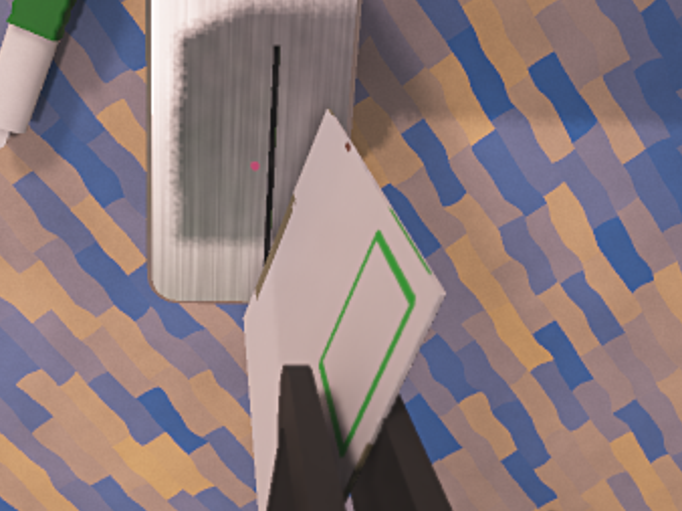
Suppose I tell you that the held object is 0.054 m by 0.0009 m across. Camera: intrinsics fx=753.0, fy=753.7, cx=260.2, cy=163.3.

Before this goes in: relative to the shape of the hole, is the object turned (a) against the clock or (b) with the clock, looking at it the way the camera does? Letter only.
b

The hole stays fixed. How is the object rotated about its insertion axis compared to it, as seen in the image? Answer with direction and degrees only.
clockwise 18 degrees

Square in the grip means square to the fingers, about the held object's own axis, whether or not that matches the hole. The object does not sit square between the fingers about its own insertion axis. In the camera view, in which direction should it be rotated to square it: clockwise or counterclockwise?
Counterclockwise

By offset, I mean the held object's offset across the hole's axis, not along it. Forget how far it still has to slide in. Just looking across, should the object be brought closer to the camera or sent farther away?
closer

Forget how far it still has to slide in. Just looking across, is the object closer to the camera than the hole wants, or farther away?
farther away
